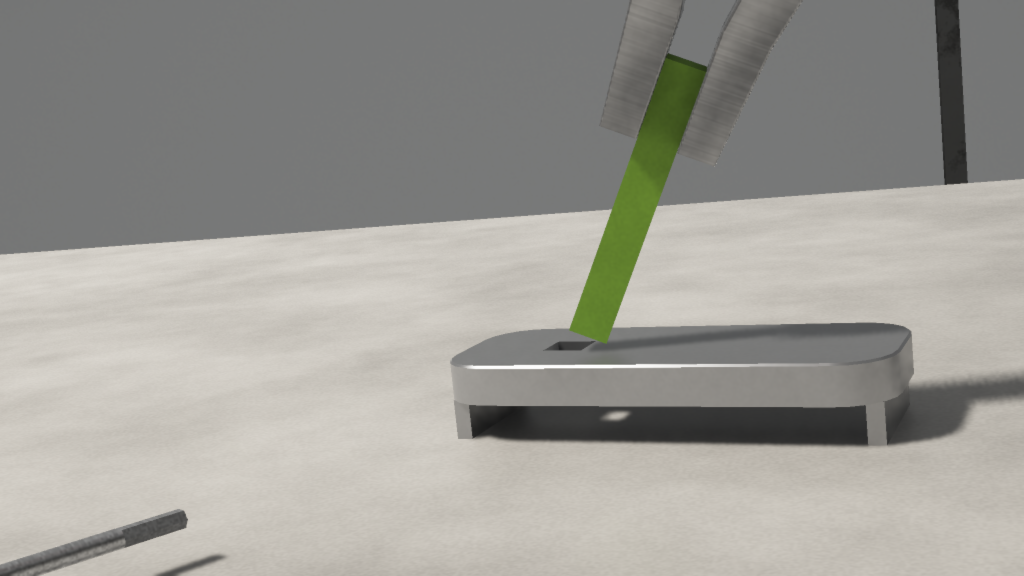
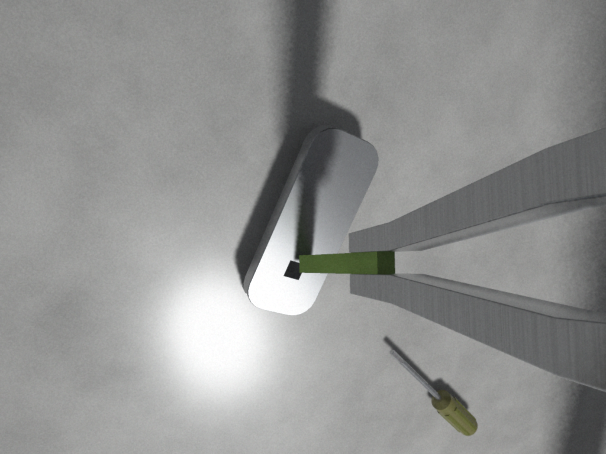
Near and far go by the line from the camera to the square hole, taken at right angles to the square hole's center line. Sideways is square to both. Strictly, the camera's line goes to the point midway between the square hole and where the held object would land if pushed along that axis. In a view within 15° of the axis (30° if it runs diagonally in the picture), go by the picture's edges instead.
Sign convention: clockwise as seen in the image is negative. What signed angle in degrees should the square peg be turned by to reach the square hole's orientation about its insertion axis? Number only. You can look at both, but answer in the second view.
-15
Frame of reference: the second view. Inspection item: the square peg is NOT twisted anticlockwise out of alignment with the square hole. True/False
False
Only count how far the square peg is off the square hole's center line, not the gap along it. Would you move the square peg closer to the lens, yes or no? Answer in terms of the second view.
No
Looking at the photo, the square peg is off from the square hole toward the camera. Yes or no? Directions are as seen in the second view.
Yes
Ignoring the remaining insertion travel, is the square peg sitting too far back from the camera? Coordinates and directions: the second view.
No.
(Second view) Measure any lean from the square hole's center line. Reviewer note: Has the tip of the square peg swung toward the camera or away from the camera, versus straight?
The tip has swung 14° away from the camera.
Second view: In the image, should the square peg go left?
Yes
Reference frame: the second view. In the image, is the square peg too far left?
No
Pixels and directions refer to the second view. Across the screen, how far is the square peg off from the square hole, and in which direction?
5.7 mm to the right
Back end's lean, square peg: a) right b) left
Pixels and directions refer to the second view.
a
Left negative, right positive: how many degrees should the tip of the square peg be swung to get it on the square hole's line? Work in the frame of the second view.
22°
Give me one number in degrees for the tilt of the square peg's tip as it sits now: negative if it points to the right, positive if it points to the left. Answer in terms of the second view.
+22°
